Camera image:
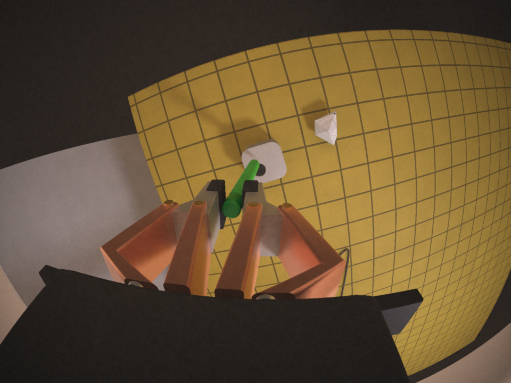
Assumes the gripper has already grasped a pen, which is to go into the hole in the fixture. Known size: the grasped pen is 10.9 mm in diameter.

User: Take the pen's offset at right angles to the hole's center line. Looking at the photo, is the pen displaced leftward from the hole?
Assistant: Yes
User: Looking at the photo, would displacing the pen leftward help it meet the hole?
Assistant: No
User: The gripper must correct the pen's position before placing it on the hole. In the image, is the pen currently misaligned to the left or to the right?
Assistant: To the left
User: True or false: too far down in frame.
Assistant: False
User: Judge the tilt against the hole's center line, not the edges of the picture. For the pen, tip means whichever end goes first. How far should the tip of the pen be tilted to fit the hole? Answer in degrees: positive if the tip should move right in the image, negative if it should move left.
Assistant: -3°
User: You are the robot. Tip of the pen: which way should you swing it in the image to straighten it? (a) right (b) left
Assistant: b
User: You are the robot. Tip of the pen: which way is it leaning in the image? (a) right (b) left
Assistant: a
